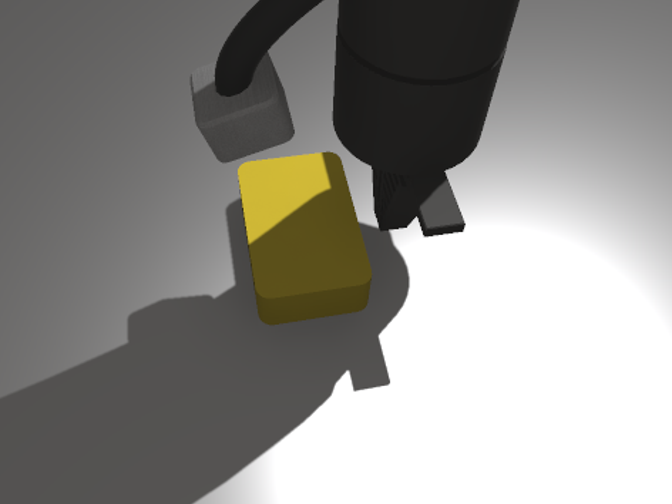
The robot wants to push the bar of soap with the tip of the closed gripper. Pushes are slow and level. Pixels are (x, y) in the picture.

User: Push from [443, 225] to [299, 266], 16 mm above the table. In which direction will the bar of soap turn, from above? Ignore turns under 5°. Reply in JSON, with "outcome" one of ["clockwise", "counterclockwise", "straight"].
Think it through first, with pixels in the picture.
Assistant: In the picture, it goes mostly left.
The center of mass is at [301, 234]. Projected to the push's height, it's at [301, 229].
The push's line passes below the center of mass.
Pushing left, below the center of mass, turns it clockwise.
Answer: {"outcome": "clockwise"}
